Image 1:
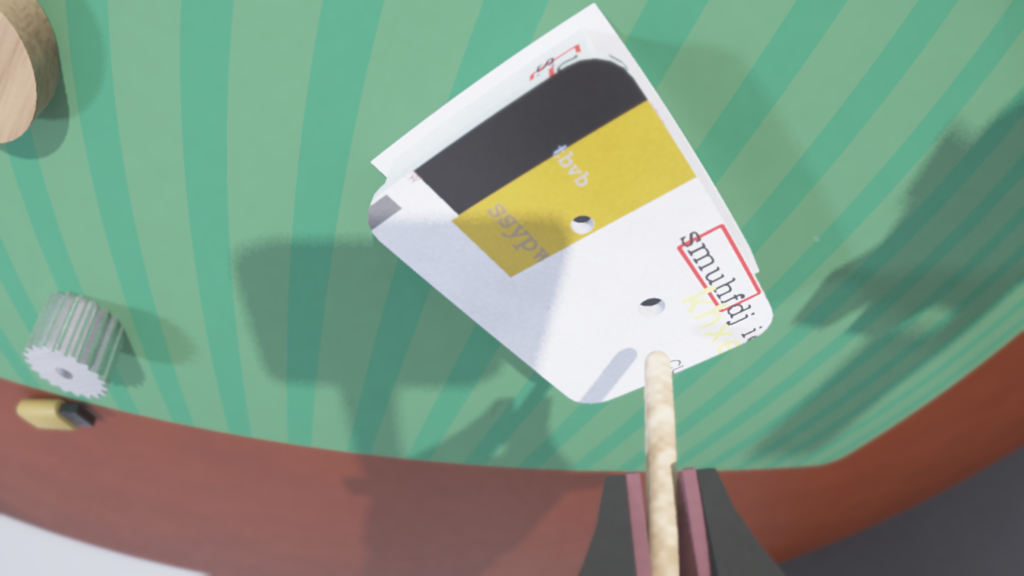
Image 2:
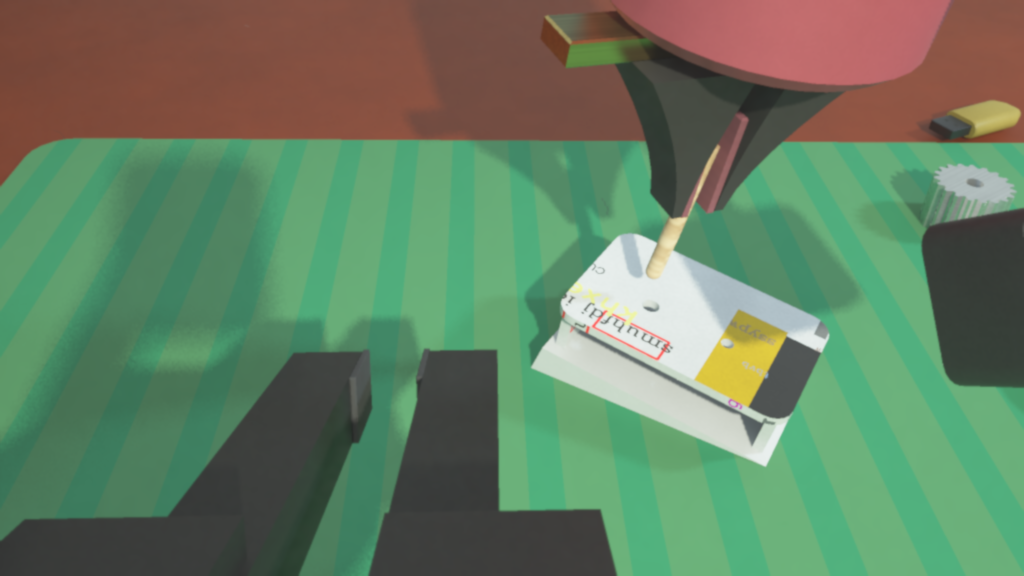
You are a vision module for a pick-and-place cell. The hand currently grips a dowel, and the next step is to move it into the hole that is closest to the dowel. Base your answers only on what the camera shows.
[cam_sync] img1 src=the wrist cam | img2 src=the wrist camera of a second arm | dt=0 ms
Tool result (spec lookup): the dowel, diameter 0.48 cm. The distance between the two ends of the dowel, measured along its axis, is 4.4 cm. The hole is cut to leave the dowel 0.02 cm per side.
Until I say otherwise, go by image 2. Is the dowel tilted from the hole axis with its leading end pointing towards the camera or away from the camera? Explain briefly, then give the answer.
Leading end at (651, 277)
20 mm back along its center line: (676, 221)
If it were straight, that would be at (669, 221)
The difference has a component of 3.0 px away from the camera
At about 2.13 px/mm, that's 3.0 / 2.13 = 1.4 mm
Its back end leans asin(1.4 / 20) = 4° that way, so its leading end points towards the camera
=> towards
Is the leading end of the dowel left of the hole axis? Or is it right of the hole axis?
left
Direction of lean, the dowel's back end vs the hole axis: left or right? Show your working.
Leading end at (651, 277)
20 mm back along its center line: (676, 221)
If it were straight, that would be at (669, 221)
The difference has a component of 6.4 px right
At about 3.78 px/mm, that's 6.4 / 3.78 = 1.7 mm
Its back end leans asin(1.7 / 20) = 5° that way, so its leading end points left
=> right
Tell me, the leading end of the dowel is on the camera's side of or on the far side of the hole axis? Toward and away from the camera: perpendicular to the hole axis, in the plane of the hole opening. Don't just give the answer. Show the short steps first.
Image 2: leading end at (651, 277), hole at (650, 305)
Image 1: leading end at (656, 353), hole at (651, 307)
Let g be the gap along the axis, d the offset away from image 2's camera, and s the offset to the right in image 2
s ≈ -2.4 mm
In image 2 it looks 7.7 mm out along the axis: 0.76 g + 0.64 d = 7.7
In image 1 it looks -0.8 mm across the axis (right is positive): -0.85 d - 0.52 s = -0.8
Solving: g = 8.1 mm, d = 2.4 mm
=> far side
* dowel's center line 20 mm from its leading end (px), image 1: (660, 453)
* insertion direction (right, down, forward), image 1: [0.01, -0.69, 0.72]
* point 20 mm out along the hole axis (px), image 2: (668, 252)
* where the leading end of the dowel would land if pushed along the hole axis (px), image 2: (644, 297)
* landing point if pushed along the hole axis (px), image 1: (649, 320)
